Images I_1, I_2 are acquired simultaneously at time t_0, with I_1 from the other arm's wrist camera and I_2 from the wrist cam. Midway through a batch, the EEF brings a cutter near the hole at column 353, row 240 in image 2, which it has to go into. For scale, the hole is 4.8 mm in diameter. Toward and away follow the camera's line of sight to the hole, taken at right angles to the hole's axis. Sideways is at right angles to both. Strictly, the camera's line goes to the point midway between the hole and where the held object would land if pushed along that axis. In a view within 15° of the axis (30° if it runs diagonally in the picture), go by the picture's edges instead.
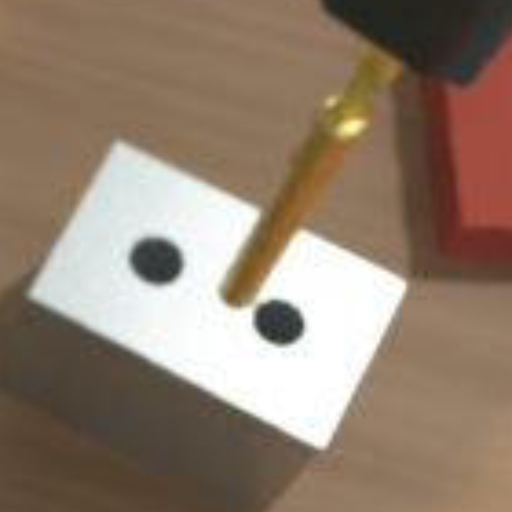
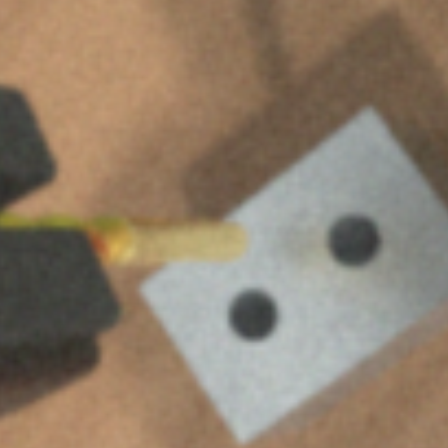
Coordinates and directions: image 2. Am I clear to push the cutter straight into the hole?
No. Shift the cutter 1 mm toward the top of the picture and 8 mm toward the viewer. Then push it straight in.
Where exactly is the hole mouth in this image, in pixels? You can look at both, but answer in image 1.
[156, 260]
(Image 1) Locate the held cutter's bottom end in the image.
[235, 294]
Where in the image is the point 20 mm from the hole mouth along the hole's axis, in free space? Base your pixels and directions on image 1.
[222, 137]
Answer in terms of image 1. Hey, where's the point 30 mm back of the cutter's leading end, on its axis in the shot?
[366, 77]
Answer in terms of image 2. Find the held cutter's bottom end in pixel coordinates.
[230, 240]
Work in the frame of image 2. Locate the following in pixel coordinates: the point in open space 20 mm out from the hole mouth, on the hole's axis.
[281, 233]
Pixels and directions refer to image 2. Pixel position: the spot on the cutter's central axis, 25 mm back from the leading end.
[117, 240]
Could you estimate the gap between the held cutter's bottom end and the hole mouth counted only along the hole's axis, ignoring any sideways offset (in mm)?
8 mm
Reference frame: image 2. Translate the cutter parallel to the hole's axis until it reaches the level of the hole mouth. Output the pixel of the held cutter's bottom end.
[263, 243]
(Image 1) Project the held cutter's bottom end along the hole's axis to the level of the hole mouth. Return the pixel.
[207, 340]
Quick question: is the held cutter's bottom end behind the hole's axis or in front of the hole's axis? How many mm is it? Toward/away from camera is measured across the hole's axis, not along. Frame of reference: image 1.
In front, 4 mm
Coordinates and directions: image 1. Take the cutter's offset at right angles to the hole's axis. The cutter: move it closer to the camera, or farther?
Farther
